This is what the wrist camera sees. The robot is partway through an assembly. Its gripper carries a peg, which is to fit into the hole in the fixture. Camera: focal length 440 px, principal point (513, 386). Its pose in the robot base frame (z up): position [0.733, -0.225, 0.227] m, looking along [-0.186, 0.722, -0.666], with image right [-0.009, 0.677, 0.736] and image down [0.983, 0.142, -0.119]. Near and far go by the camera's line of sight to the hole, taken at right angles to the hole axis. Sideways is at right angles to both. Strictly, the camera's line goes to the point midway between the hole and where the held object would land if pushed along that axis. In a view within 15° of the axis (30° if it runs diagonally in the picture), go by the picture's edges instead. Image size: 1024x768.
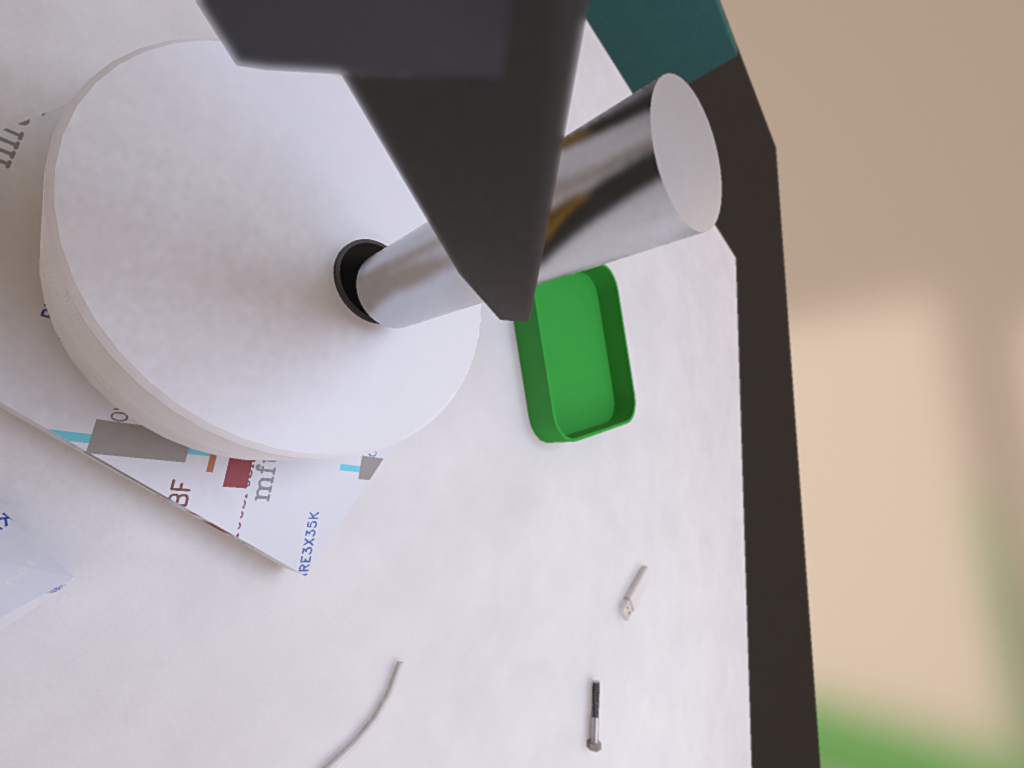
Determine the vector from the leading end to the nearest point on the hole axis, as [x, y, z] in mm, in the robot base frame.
[-6.8, 0.2, 0.0]

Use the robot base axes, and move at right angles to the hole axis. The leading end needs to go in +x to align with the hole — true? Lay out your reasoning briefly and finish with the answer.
Move down in the image ≈ -5.1 mm, along [0.77, 0.64, 0.00]
Move away from the camera ≈ 4.5 mm, along [-0.64, 0.77, 0.00]
x: -5.1 × 0.77 + 4.5 × -0.64 = -6.8 mm
So: No

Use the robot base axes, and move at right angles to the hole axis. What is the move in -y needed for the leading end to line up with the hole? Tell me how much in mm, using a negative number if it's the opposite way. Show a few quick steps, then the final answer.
Move down in the image ≈ -5.1 mm, along [0.77, 0.64, 0.00]
Move away from the camera ≈ 4.5 mm, along [-0.64, 0.77, 0.00]
y: -5.1 × 0.64 + 4.5 × 0.77 = 0.2 mm
So: -0.2

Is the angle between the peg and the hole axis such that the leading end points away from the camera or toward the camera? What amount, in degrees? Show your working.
Leading end at (393, 290)
50 mm back along its center line: (492, 245)
If it were straight, that would be at (504, 238)
The difference has a component of 12.8 px toward the camera
At about 2.54 px/mm, that's 12.8 / 2.54 = 5.0 mm
Its back end leans asin(5.0 / 50) = 6° that way, so its leading end points away from the camera
So: Away, 6°

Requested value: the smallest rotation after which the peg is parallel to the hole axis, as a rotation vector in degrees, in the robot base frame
[-4, -4, 0]

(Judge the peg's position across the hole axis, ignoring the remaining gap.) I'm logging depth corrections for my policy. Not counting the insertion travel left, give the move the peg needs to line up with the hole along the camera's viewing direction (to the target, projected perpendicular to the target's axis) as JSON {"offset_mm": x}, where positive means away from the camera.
{"offset_mm": 4.5}

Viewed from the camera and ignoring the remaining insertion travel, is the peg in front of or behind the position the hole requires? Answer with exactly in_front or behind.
in_front

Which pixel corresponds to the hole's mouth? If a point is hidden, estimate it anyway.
(376, 281)

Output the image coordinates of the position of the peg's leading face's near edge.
(362, 306)

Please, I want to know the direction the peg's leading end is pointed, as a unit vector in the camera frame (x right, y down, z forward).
[-0.68, 0.06, 0.73]

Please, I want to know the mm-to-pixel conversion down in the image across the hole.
3.1

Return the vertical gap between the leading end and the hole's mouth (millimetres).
11.1 mm

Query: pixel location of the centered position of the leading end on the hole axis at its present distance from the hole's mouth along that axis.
(394, 271)

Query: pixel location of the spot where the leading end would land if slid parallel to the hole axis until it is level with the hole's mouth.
(375, 299)
